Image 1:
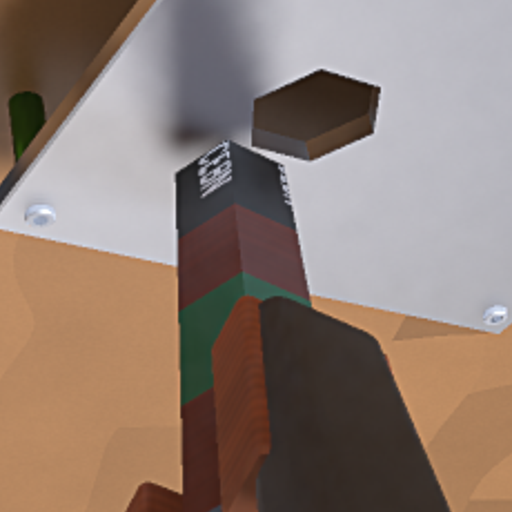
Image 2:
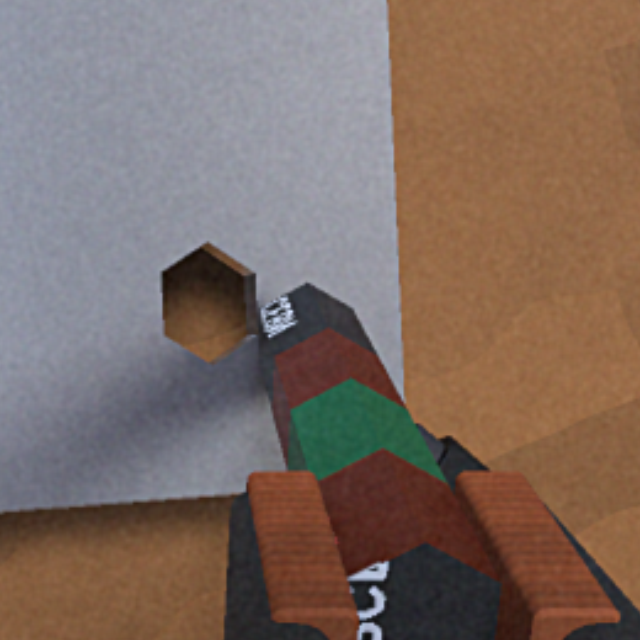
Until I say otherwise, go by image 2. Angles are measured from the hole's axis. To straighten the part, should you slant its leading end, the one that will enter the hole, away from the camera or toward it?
toward
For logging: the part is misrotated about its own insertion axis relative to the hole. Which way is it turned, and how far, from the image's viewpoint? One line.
counterclockwise 2 degrees
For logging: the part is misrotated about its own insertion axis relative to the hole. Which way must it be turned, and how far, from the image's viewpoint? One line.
clockwise 2 degrees
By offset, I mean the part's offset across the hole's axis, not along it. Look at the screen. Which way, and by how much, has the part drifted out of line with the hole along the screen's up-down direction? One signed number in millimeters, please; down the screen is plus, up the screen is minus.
+7.4 mm
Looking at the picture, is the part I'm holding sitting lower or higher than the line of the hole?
lower
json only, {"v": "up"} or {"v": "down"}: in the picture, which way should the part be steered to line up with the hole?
{"v": "up"}
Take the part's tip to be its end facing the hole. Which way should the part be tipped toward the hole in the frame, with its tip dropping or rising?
dropping
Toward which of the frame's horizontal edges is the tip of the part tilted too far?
Toward the top edge
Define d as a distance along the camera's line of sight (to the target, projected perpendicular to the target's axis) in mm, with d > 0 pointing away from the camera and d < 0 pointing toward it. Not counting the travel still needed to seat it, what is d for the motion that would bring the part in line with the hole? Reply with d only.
-13.1
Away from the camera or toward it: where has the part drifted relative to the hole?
Away from it
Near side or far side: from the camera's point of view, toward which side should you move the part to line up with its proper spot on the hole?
Near side
